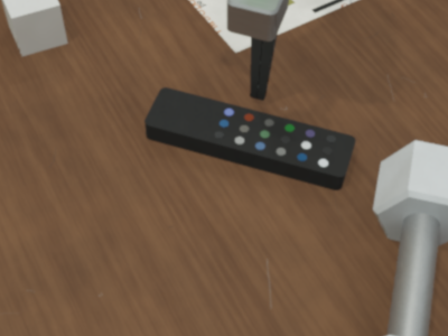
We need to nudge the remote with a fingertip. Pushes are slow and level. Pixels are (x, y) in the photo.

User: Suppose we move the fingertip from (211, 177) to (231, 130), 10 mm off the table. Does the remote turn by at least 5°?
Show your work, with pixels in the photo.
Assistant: In the photo, it goes mostly up.
The center of mass is at (248, 137).
The push's line passes left of the center of mass.
Pushing up, left of the center of mass, turns it clockwise.
Answer: Yes
